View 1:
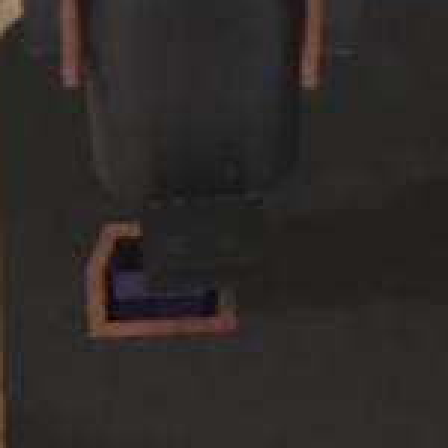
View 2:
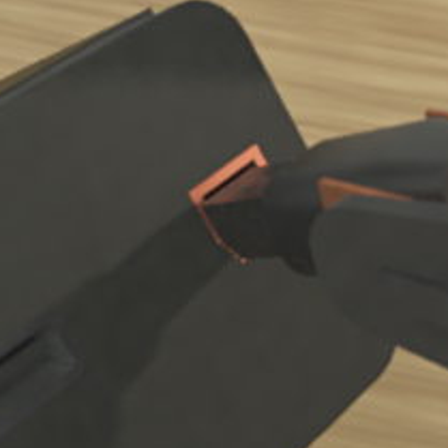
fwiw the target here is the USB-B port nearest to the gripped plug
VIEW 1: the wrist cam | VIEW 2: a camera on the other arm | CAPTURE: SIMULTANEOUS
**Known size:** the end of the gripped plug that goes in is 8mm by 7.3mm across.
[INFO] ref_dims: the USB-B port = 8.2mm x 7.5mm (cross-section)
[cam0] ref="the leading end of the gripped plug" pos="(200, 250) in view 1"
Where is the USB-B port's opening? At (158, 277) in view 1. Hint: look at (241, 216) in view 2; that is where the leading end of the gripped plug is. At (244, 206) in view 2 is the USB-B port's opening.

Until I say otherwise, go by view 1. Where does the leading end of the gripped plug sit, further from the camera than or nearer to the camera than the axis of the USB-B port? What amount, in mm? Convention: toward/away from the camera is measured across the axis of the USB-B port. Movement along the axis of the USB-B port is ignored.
0.1 mm nearer

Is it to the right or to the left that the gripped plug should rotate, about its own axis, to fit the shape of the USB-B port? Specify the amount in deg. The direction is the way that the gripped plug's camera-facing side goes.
1° right

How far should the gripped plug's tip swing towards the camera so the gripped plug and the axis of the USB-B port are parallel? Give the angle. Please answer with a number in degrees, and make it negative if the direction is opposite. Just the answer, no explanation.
-1
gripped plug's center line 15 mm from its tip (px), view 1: (194, 110)
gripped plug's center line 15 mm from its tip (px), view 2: (336, 204)
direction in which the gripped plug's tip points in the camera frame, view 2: [-0.66, 0.21, 0.72]
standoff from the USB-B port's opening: 3.4 mm
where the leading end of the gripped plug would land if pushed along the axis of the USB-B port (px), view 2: (224, 218)
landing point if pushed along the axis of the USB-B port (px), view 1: (199, 278)

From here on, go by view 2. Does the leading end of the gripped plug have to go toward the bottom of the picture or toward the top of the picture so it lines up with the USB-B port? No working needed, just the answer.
up
